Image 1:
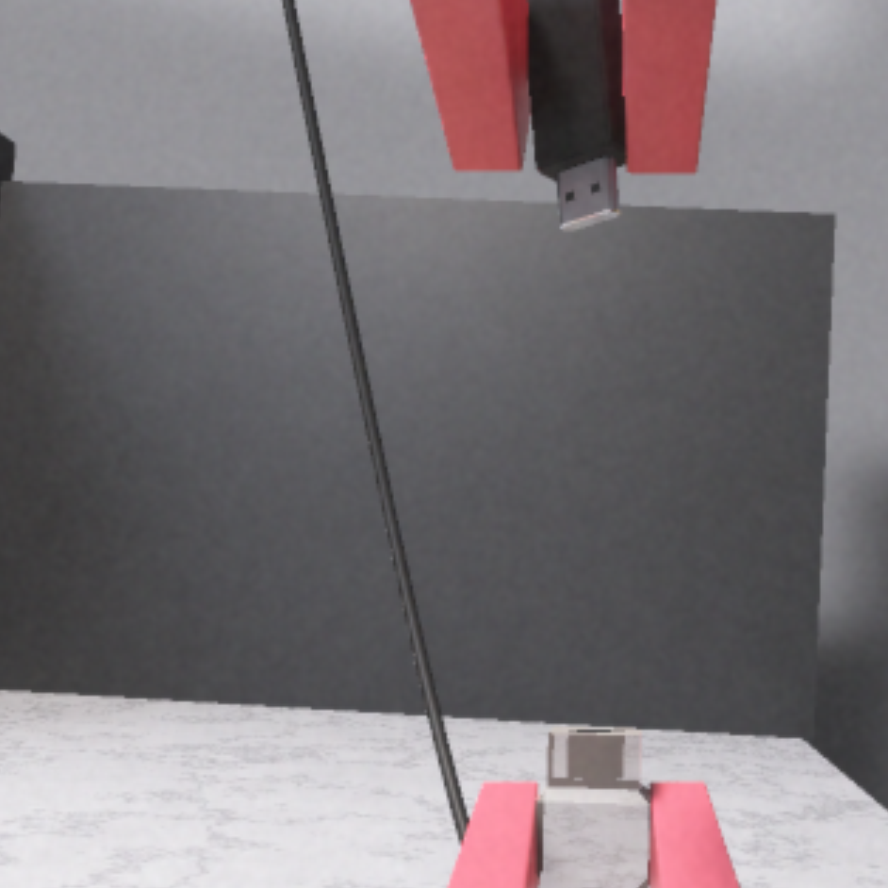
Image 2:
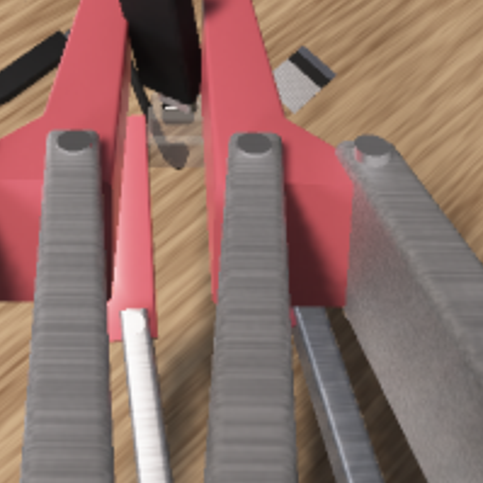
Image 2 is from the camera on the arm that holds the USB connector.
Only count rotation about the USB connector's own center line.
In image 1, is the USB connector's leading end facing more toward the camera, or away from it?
toward
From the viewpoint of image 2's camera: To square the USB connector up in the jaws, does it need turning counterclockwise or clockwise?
counterclockwise
